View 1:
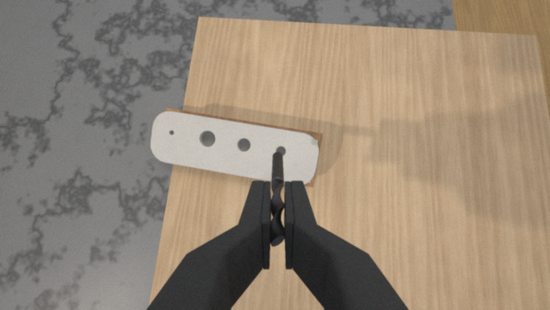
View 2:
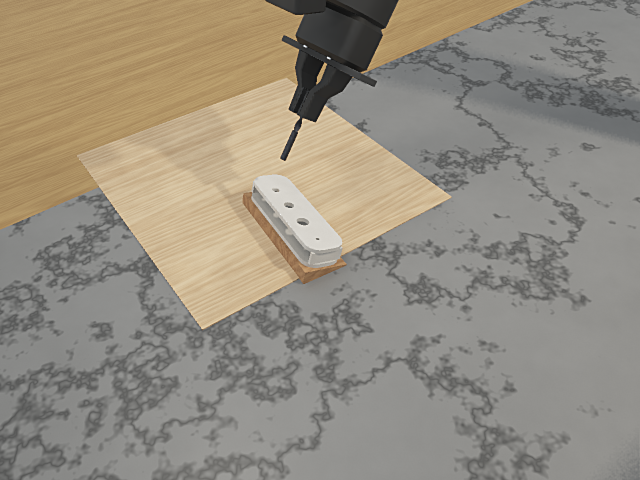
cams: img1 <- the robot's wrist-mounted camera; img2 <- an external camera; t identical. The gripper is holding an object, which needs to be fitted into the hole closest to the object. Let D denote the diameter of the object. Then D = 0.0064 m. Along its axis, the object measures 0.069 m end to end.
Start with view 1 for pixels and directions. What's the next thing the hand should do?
Swing the object's back end 4° left and 21° up in the image, pivoting on its leading end. Move the object 1.0 mm up in the image. Then slide it straight in.
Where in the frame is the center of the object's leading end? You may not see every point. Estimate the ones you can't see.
x=277, y=156
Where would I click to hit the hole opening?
x=280, y=151
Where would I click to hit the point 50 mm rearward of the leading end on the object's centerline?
x=277, y=207
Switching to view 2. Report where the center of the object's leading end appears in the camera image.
x=282, y=159
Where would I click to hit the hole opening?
x=276, y=189
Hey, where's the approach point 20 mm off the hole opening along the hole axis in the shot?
x=279, y=172
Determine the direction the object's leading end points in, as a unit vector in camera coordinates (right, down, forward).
[-0.42, 0.86, 0.27]
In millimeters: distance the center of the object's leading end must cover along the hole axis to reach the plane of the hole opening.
34.9 mm
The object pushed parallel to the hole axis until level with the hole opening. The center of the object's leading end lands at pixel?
x=276, y=189
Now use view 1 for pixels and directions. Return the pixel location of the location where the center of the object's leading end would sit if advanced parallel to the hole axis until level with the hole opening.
x=280, y=152
